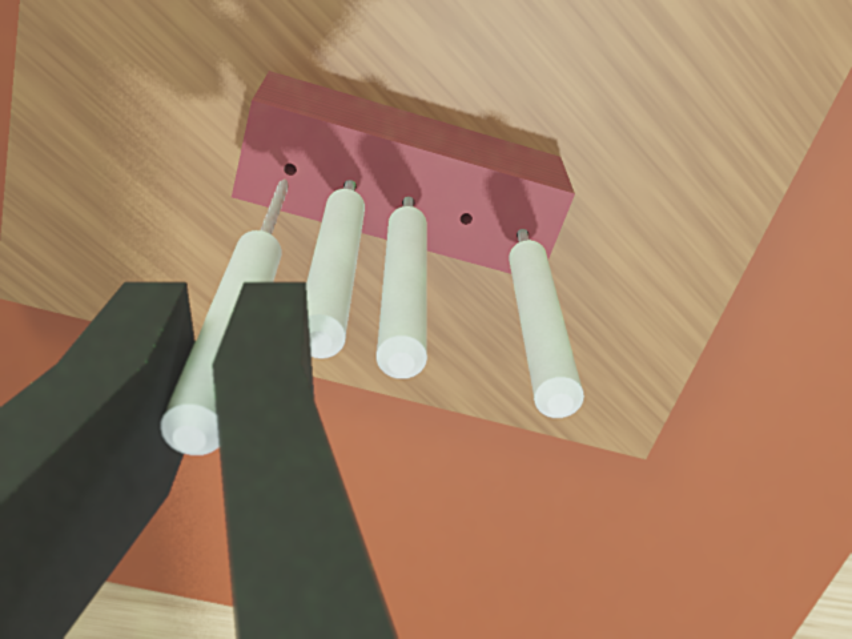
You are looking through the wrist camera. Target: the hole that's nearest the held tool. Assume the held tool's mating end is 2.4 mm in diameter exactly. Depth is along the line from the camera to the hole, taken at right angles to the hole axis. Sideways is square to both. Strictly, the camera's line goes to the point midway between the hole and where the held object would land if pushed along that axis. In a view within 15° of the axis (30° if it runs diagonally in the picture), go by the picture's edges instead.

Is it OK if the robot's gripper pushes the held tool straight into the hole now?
Yes. It's lined up and straight, so slide it straight in.
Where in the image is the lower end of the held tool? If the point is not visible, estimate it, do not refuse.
[285, 179]
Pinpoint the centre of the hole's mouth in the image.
[290, 169]
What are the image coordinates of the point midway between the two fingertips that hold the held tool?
[222, 344]
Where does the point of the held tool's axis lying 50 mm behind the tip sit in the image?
[247, 283]
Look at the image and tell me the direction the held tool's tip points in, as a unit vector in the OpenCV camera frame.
[0.00, -0.49, 0.87]
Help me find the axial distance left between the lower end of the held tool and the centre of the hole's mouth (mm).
6.6 mm
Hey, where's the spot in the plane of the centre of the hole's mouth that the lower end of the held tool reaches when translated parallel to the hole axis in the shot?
[289, 169]
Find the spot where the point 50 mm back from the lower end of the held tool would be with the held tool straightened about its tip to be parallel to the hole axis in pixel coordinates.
[247, 282]
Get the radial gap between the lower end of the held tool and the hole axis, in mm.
0.1 mm
